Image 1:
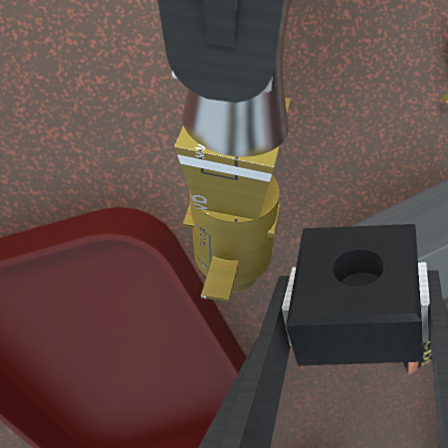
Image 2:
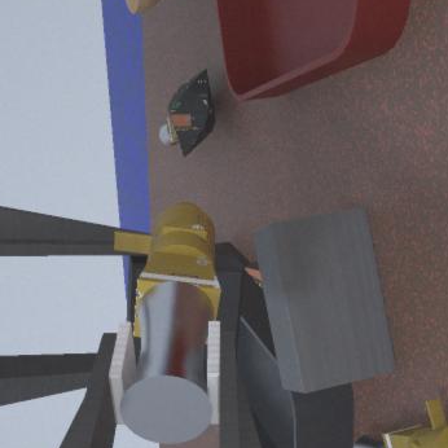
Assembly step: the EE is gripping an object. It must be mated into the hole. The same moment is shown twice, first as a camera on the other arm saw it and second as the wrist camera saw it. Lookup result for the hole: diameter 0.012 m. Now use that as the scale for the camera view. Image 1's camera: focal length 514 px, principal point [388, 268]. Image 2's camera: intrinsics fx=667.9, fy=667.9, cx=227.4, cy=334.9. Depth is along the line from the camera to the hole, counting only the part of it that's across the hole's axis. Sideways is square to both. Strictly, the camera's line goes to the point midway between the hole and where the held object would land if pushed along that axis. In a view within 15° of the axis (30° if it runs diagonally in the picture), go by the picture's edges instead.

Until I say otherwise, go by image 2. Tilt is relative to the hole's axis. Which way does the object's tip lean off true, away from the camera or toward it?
Toward
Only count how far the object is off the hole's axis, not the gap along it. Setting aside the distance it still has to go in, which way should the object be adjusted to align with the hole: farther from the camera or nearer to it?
Farther
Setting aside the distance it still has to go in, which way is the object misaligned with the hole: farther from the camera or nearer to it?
Nearer
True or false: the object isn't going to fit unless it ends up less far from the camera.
False
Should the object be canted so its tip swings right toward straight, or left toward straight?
Left
